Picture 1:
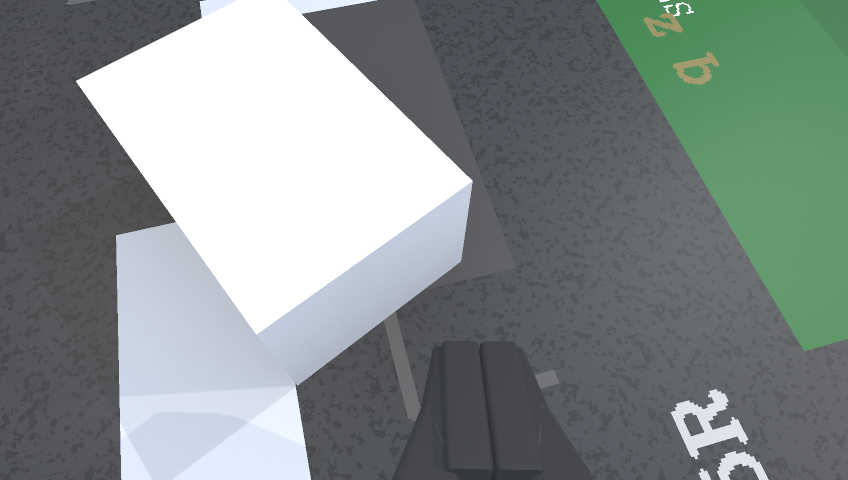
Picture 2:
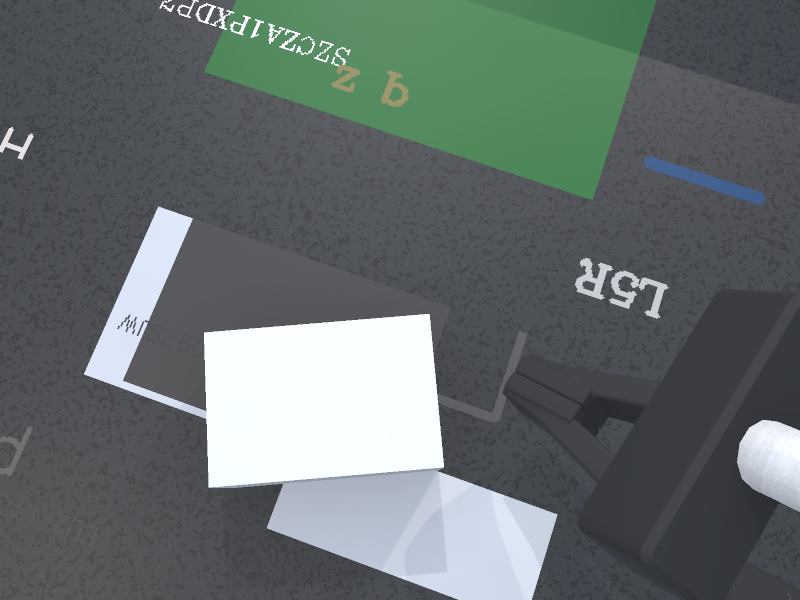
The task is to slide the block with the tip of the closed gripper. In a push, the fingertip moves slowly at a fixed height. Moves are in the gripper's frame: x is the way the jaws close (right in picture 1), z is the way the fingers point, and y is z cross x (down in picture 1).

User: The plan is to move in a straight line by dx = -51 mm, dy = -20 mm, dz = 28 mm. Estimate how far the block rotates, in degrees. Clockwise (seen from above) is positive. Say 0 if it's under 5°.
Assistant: 27

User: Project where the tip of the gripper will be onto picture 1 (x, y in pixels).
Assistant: (236, 223)
